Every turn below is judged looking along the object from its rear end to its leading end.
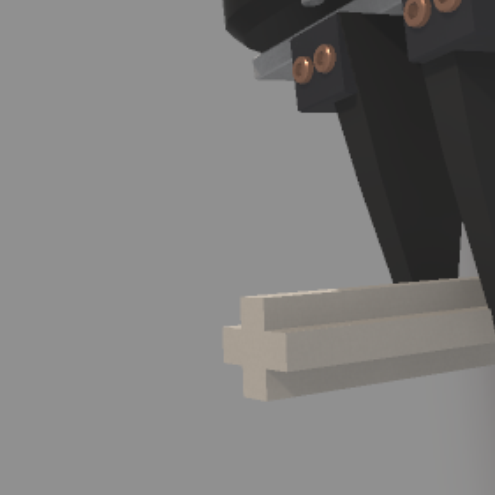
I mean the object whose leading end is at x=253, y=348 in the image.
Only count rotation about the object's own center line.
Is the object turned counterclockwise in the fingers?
Yes
